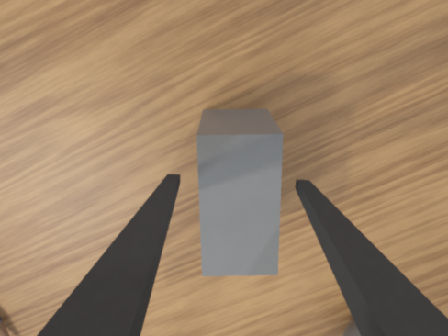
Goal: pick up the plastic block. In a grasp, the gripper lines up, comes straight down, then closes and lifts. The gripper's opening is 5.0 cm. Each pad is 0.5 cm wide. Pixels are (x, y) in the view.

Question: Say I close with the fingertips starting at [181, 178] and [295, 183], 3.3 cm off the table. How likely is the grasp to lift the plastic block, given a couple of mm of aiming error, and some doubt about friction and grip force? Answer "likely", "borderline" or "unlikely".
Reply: likely
